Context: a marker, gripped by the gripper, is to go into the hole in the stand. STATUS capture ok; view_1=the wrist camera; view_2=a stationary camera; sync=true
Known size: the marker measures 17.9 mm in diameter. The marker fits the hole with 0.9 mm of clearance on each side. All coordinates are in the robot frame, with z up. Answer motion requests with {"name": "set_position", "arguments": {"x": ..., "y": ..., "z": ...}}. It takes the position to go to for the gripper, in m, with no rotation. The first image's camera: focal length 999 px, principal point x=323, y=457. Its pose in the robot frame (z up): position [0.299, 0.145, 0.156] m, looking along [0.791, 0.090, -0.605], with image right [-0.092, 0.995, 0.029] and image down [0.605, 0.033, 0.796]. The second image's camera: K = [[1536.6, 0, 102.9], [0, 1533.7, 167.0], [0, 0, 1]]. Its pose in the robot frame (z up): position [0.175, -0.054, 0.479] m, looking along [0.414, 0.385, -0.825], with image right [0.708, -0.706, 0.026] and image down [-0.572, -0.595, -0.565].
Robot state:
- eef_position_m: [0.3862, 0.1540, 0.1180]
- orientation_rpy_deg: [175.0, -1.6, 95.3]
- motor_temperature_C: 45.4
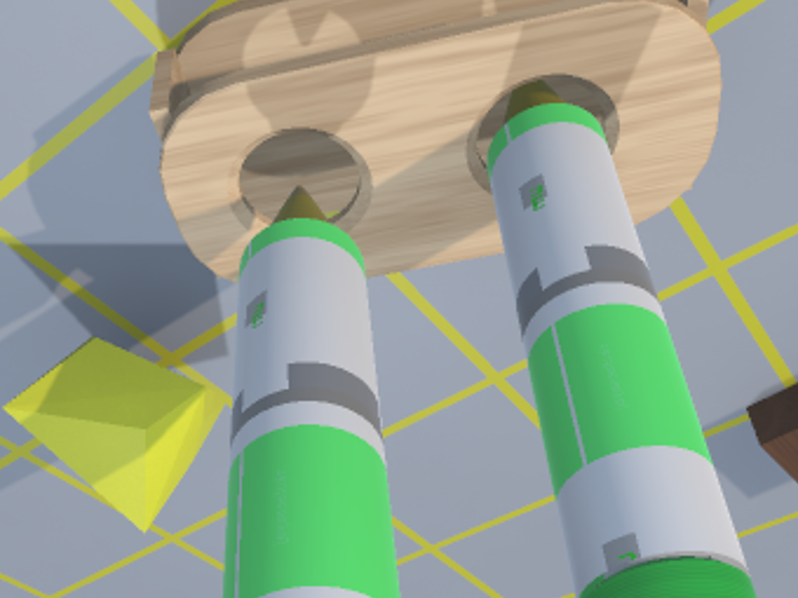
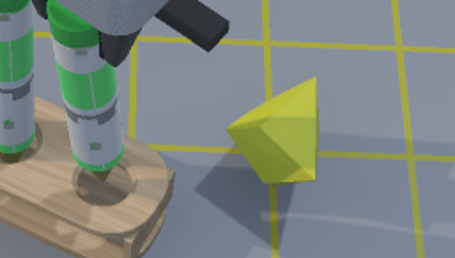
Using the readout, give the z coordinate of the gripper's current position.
0.1180 m

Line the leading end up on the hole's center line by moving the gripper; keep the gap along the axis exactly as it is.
{"name": "set_position", "arguments": {"x": 0.3872, "y": 0.1541, "z": 0.1180}}
